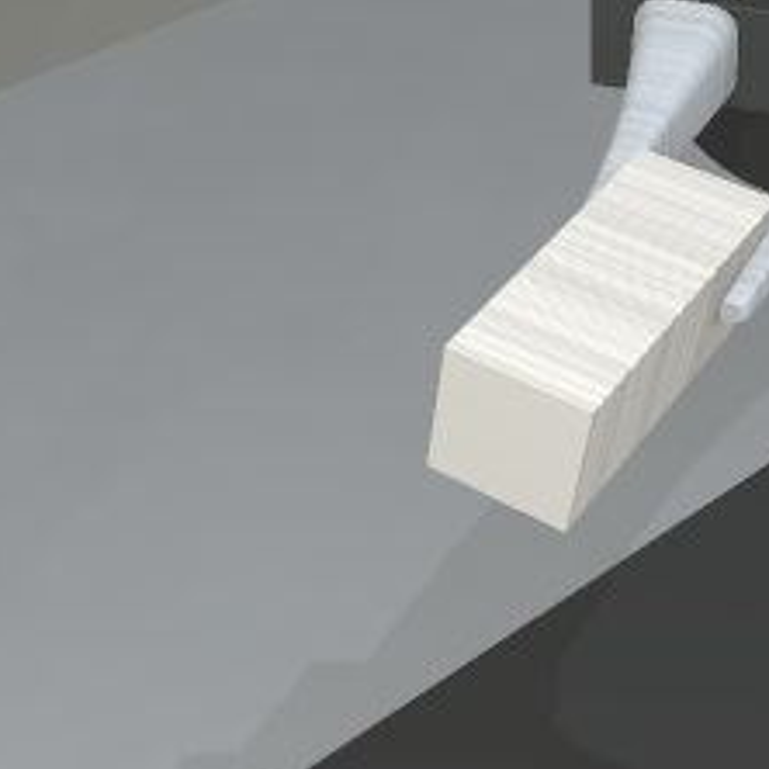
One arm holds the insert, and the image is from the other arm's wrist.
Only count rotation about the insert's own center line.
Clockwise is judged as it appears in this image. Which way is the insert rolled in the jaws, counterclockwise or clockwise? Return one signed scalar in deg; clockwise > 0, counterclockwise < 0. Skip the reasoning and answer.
+10
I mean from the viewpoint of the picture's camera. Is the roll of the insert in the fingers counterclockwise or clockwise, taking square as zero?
Clockwise
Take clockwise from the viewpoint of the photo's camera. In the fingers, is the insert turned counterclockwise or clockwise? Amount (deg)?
10 degrees clockwise
